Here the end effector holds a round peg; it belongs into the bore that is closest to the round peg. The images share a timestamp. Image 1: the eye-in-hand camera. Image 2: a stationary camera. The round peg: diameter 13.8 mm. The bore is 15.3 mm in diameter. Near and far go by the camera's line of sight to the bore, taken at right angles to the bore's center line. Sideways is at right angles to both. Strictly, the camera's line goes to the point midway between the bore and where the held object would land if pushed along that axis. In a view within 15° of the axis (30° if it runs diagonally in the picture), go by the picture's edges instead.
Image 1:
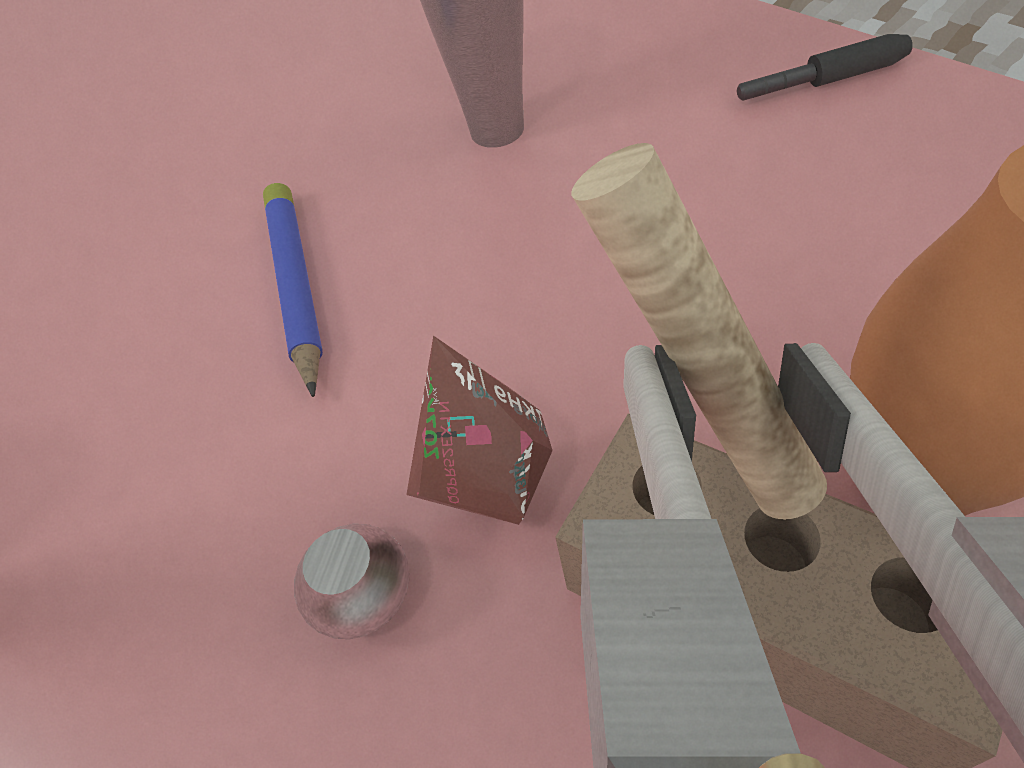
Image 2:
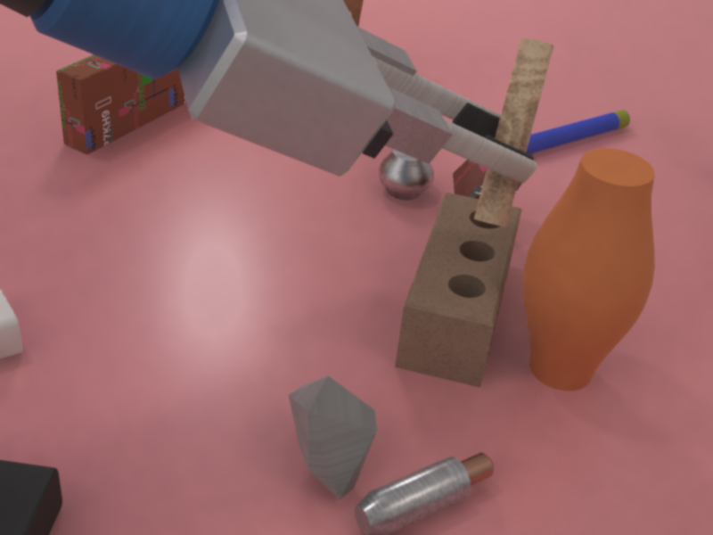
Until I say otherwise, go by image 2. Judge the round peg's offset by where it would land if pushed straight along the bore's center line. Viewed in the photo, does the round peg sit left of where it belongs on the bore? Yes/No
No

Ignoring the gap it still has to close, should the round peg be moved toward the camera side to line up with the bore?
Yes

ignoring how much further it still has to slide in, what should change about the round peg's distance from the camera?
make it closer

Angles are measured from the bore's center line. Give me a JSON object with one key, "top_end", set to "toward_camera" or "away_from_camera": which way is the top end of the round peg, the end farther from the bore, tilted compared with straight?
{"top_end": "away_from_camera"}

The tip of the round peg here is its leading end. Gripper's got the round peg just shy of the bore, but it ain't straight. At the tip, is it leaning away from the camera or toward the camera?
Toward

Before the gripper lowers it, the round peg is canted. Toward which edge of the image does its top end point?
Right
